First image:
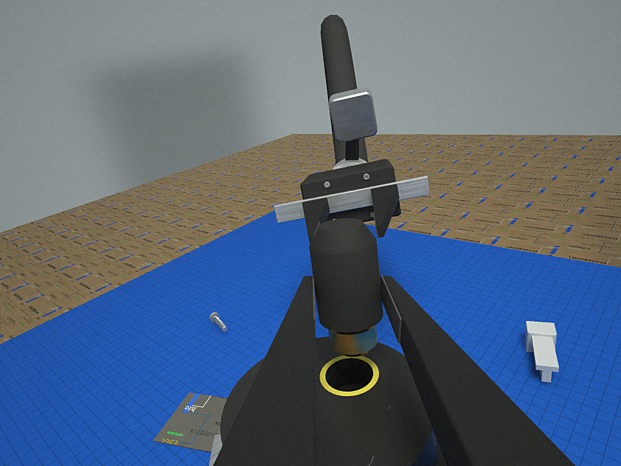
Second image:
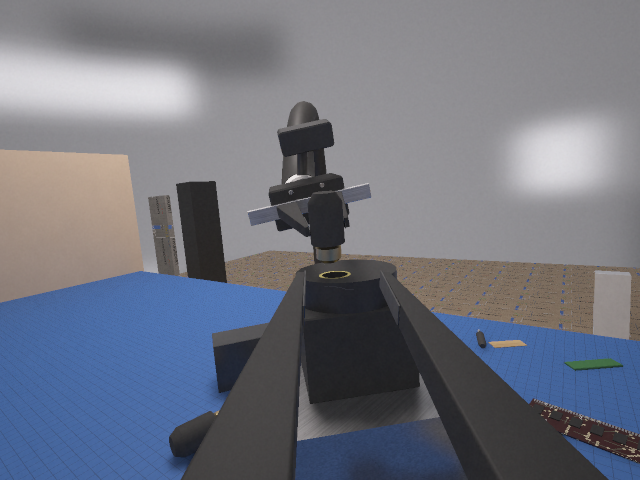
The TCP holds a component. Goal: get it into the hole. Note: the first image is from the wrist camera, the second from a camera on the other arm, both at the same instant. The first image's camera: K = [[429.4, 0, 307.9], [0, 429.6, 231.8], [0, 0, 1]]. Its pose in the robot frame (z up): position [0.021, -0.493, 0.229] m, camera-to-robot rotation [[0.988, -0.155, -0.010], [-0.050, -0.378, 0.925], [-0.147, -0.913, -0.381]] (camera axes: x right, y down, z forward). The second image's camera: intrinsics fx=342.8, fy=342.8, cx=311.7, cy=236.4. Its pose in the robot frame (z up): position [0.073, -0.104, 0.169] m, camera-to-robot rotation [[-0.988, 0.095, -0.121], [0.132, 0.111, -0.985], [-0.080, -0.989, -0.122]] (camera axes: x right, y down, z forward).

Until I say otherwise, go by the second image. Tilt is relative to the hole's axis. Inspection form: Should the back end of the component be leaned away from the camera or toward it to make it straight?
The back end should be leaned 7° away from the camera.
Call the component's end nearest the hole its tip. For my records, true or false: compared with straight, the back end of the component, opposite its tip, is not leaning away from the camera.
True
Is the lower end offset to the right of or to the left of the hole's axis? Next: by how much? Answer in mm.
3 mm left
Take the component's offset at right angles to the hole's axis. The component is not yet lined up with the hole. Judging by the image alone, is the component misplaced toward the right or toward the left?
Toward the left
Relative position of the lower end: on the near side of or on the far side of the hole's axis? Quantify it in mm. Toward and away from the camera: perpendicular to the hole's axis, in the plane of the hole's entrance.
2 mm to the near side
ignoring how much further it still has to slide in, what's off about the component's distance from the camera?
it's too close
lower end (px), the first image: x=354, y=347
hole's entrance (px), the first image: x=349, y=374
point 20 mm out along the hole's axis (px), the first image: x=343, y=333
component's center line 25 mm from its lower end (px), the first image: x=347, y=290
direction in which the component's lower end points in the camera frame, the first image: [0.13, 0.95, 0.27]
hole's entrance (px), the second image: x=334, y=274
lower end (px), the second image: x=329, y=260
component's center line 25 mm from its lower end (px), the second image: x=326, y=228
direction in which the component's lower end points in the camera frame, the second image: [0.09, 0.97, 0.24]
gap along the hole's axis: 11 mm
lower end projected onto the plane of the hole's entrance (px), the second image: x=330, y=275
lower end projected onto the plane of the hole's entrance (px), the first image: x=357, y=370
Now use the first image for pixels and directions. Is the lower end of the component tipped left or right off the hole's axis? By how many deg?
1° left
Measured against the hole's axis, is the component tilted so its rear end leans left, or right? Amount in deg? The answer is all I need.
1° right
